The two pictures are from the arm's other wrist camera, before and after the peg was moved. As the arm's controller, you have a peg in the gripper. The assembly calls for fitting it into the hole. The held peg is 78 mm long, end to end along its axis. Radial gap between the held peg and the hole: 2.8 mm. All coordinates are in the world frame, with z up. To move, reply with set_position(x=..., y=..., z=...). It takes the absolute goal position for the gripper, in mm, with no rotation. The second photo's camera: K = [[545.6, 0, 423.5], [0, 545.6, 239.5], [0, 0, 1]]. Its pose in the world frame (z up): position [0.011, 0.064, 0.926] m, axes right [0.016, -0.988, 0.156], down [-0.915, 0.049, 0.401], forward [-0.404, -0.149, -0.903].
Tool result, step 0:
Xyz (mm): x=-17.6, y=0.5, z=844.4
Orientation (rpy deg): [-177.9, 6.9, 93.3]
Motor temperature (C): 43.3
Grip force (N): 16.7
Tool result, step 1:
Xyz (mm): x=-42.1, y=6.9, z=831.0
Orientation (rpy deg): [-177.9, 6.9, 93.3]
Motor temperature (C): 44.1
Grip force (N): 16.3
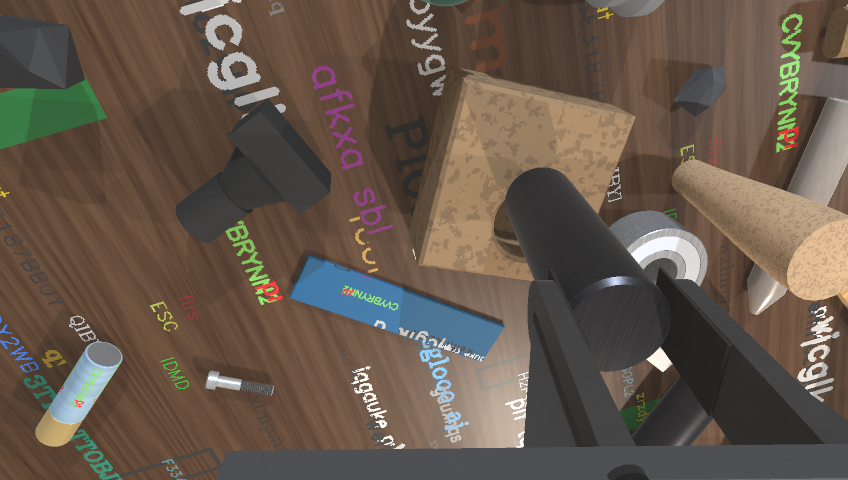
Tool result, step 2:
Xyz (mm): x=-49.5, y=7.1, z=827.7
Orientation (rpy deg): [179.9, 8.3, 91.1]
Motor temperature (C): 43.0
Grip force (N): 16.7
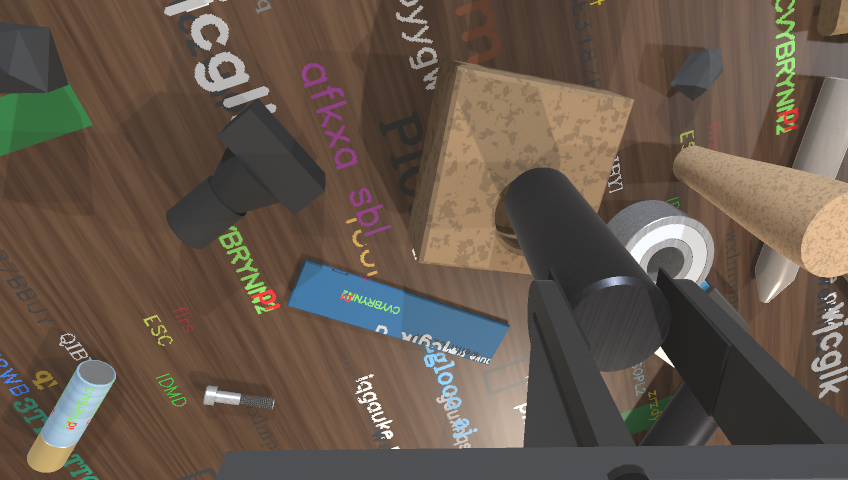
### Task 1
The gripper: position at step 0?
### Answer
x=-17.6, y=0.5, z=844.4
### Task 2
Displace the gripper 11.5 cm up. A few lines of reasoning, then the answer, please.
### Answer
Now at x=-49.5, y=7.1, z=827.7
Move by x=0.0, y=0.0, z=115.0
x: -49.5 + 0.0 = -49.5
y: 7.1 + 0.0 = 7.1
z: 827.7 + 115.0 = 942.7
Answer: set_position(x=-49.5, y=7.1, z=942.7)
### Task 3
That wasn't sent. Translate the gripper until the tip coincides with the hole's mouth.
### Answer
set_position(x=-56.7, y=5.9, z=823.5)
